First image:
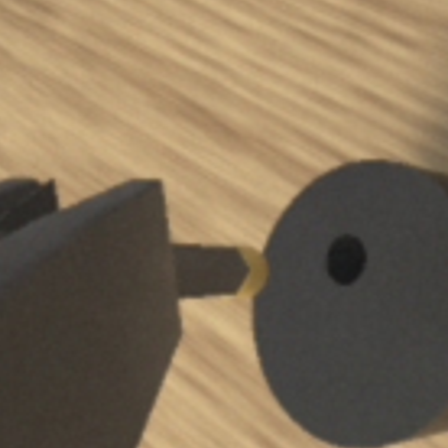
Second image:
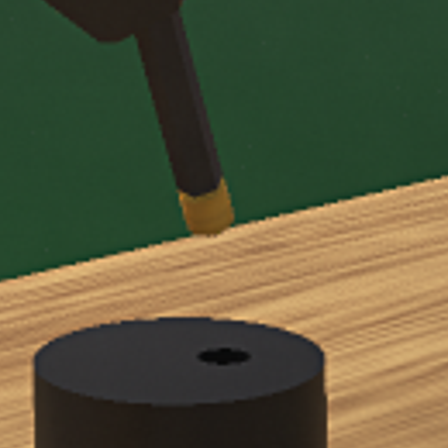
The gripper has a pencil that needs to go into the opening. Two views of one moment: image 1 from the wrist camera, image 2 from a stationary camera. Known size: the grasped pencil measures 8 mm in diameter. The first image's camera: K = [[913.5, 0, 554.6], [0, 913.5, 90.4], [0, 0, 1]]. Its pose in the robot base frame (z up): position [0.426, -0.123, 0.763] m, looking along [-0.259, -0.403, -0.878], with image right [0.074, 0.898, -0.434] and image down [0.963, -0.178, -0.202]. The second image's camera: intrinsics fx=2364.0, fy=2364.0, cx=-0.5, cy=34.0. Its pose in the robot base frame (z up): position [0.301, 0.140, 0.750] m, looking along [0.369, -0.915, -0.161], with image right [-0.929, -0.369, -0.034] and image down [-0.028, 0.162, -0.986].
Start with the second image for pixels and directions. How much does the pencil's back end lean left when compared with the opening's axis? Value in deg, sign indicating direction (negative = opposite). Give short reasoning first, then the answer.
Leading end at (212, 225)
30 mm back along its center line: (172, 79)
If it were straight, that would be at (208, 47)
The difference has a component of 35.8 px left
At about 6.19 px/mm, that's 35.8 / 6.19 = 5.8 mm
Its back end leans asin(5.8 / 30) = 11° that way, so its leading end points right
=> 11

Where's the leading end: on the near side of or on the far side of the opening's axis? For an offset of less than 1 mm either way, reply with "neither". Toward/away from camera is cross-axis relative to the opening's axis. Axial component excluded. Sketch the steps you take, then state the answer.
The second image: leading end at (212, 225), opening at (223, 356)
The first image: leading end at (243, 271), opening at (345, 259)
Let g be the gap along the axis, d the offset away from the second image's camera, and s the offset to the right in the second image
s ≈ -1.5 mm
In the second image it looks 21.6 mm out along the axis: 0.96 g + 0.29 d = 21.6
In the first image it looks 15.2 mm out along the axis: 0.62 g + 0.71 d + 0.34 s = 15.2
Solving: g = 21.5 mm, d = 3.4 mm
=> far side

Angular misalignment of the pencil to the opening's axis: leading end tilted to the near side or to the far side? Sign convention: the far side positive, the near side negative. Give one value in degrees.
24
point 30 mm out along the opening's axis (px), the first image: (215, 251)
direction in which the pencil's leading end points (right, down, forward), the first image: [0.00, 0.19, 0.98]
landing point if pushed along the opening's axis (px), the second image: (214, 351)
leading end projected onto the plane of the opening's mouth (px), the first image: (334, 275)

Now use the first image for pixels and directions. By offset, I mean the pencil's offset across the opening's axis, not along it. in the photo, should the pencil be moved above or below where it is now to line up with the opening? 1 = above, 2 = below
1

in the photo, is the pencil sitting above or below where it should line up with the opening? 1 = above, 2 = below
2

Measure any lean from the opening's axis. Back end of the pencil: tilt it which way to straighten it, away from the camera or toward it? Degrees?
Away from the camera, 26°
